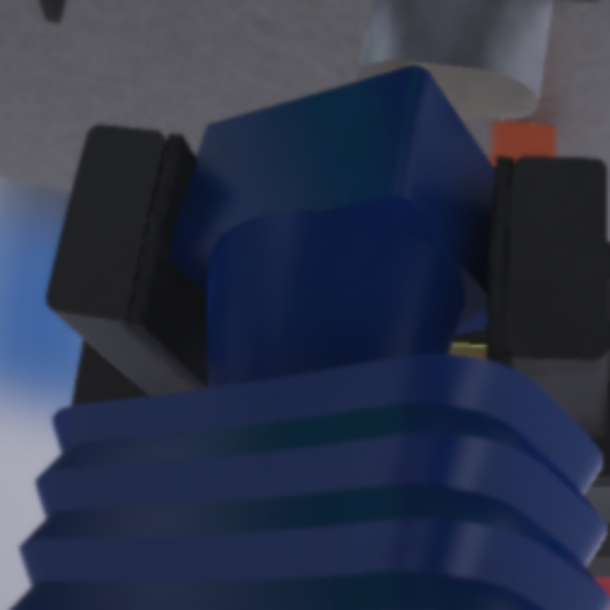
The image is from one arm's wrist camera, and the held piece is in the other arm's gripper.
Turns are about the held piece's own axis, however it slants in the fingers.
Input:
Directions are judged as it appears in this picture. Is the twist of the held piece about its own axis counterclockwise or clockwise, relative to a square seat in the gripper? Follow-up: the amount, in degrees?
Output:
22.7° counterclockwise
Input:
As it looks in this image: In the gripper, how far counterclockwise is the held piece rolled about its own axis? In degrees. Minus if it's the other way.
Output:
22.7
